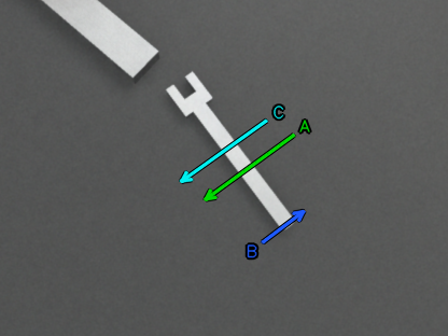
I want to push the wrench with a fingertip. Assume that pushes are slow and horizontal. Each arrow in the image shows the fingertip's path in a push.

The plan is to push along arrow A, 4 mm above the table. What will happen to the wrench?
It slides, and turns clockwise by about 40° (seen from above).
